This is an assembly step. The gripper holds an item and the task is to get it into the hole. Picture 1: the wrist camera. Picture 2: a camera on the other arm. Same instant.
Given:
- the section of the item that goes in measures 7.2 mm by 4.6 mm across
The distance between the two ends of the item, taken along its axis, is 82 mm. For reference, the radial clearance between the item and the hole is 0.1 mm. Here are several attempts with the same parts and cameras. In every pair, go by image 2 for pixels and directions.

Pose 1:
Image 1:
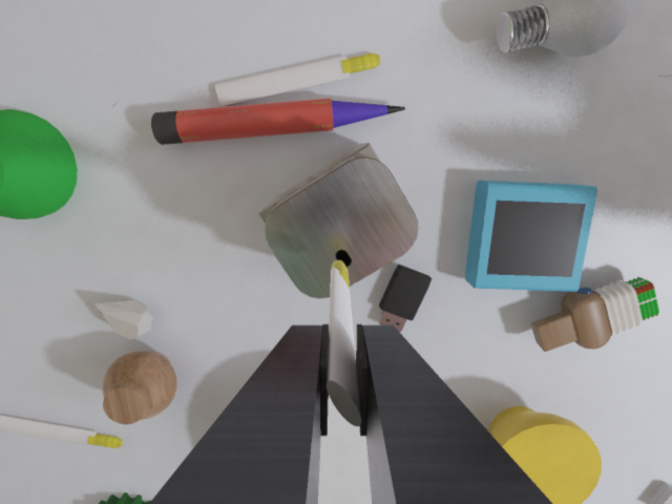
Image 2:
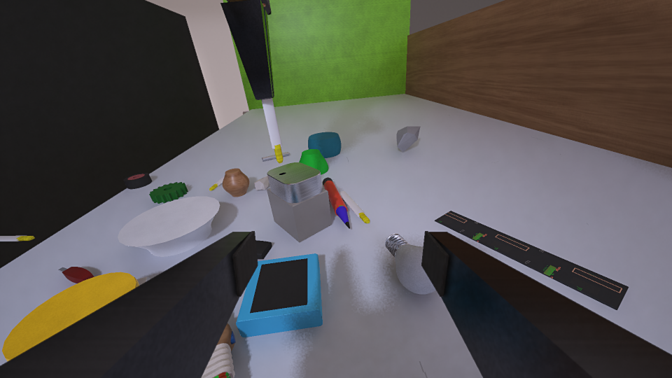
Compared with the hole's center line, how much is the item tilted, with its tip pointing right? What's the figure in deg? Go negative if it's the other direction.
1

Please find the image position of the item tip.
x=280, y=162

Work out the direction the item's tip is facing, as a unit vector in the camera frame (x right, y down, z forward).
[0.11, 0.90, 0.43]

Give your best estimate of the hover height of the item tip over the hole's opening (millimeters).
11.5 mm

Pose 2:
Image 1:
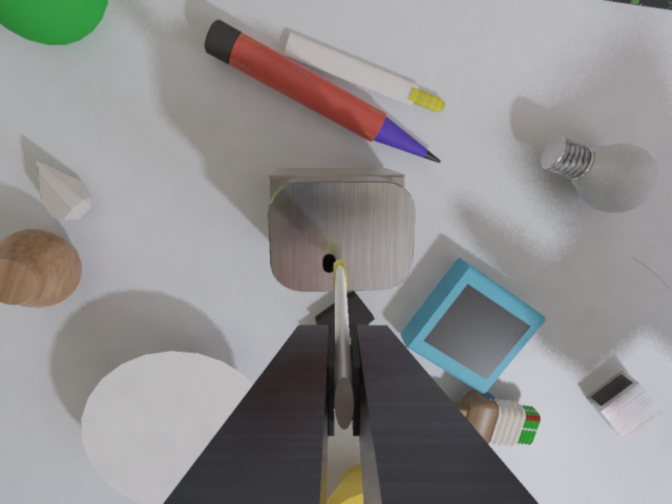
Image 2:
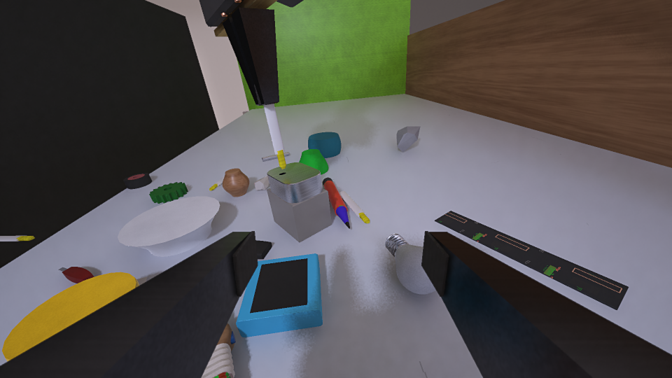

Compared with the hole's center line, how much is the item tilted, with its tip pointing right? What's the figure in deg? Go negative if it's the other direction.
2

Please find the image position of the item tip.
x=283, y=168

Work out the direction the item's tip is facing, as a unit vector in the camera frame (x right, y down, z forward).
[0.14, 0.91, 0.39]

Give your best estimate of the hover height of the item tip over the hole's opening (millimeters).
6.7 mm

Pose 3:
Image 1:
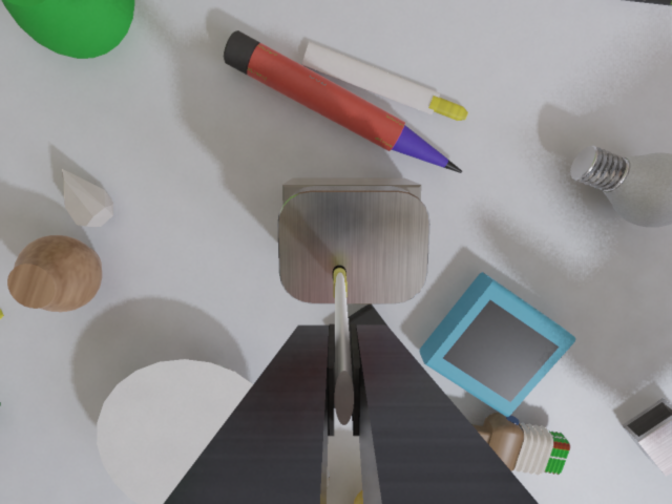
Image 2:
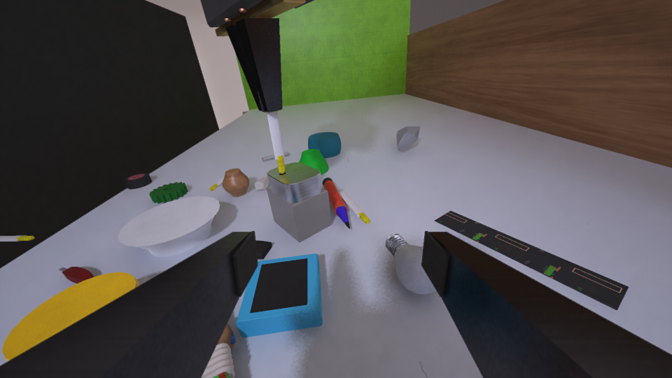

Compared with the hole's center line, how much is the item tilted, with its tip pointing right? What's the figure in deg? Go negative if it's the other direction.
-2

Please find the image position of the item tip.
x=282, y=173

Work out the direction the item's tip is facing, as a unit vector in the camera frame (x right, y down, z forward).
[0.06, 0.90, 0.43]

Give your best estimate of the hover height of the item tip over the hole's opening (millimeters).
0.7 mm
